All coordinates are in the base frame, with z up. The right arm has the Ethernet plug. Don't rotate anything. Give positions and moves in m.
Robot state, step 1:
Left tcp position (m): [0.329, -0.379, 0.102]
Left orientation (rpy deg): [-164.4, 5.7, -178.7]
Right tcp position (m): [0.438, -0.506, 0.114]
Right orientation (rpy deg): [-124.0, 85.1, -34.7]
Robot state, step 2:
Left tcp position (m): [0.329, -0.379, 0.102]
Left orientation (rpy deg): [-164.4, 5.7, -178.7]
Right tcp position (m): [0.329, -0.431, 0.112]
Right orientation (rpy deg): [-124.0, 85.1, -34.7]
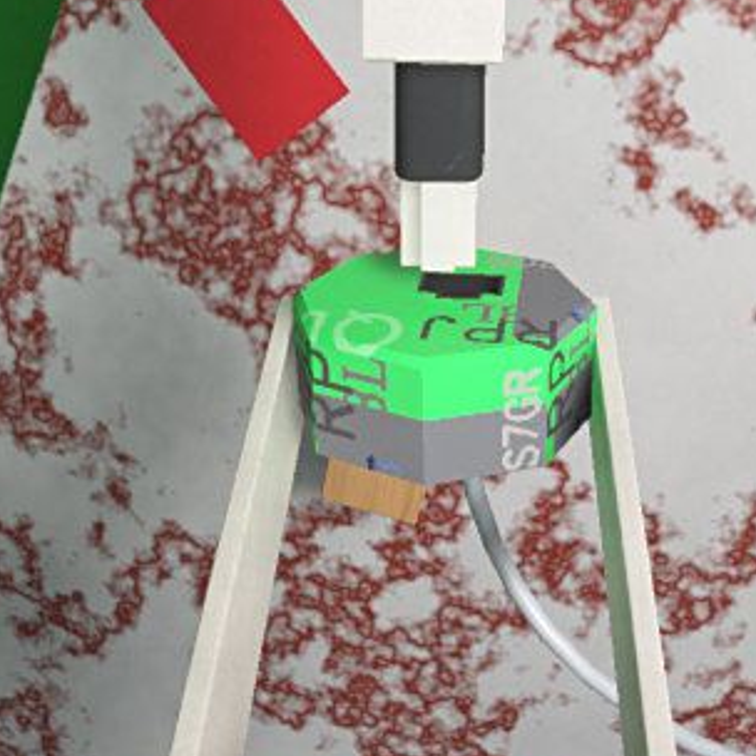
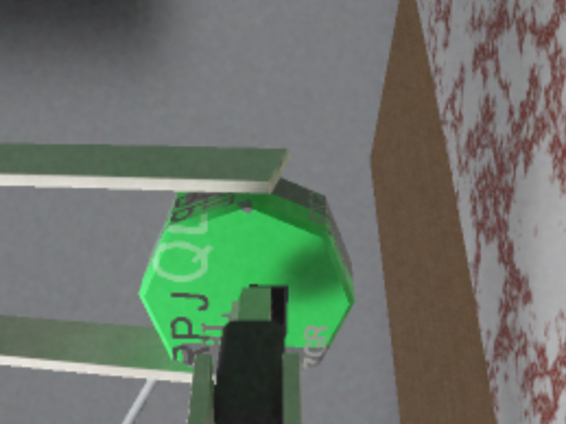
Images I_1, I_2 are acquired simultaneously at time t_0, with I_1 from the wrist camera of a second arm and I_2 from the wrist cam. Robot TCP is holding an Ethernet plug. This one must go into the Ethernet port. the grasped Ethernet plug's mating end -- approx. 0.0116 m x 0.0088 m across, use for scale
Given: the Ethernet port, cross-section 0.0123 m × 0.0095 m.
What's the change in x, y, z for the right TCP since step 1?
[-0.109, 0.075, -0.002]
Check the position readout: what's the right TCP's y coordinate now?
-0.431 m
